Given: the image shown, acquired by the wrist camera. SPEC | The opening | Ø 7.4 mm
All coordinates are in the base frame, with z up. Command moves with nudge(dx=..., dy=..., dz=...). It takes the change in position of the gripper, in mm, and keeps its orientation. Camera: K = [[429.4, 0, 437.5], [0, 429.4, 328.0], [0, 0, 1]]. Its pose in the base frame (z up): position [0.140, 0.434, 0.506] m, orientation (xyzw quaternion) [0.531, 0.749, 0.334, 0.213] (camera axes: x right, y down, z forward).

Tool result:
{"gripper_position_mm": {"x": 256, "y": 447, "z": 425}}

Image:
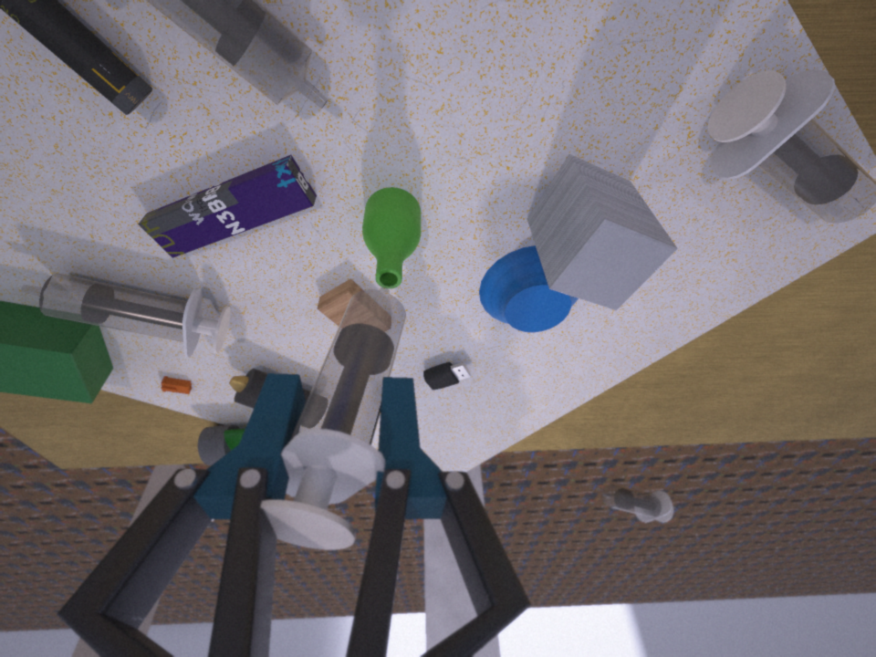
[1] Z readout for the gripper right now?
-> 425 mm
